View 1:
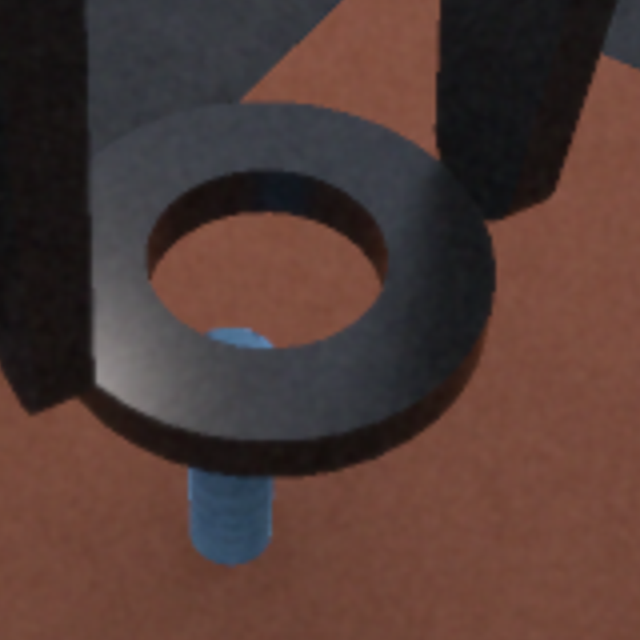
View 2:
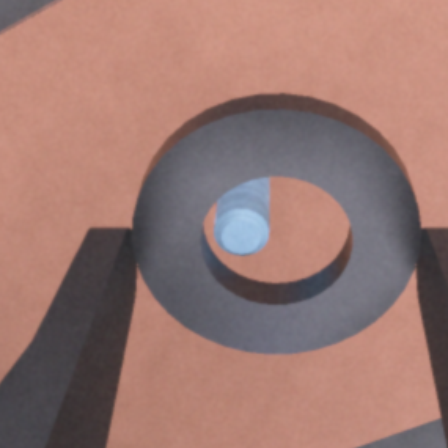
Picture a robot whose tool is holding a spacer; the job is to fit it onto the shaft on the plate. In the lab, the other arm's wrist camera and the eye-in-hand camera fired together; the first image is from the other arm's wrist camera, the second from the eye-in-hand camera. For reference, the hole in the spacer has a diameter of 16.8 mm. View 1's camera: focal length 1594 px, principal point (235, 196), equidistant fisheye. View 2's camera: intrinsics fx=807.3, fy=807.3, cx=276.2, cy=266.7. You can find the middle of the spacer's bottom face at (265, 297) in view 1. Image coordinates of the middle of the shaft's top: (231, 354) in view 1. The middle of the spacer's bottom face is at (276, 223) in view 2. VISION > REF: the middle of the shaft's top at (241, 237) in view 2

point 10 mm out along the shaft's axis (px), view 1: (232, 257)
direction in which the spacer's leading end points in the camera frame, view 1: [-0.01, 0.70, 0.71]
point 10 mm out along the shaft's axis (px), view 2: (237, 286)
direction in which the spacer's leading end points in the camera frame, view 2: [0.00, -0.57, 0.82]
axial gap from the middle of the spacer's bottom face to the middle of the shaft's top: 1 mm
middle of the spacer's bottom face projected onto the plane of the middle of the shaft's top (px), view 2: (276, 218)
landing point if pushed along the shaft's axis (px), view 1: (265, 307)
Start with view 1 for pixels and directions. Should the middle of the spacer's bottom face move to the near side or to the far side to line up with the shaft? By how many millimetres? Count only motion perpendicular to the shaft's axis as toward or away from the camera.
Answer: near side, 4 mm
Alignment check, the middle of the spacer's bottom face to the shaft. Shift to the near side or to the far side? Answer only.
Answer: near side
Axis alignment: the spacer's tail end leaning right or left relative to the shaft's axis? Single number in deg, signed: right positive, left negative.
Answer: 0
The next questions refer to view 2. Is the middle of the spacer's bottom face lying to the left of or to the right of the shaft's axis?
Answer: right
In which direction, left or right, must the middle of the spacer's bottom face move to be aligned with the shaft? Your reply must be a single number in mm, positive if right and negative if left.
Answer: -4
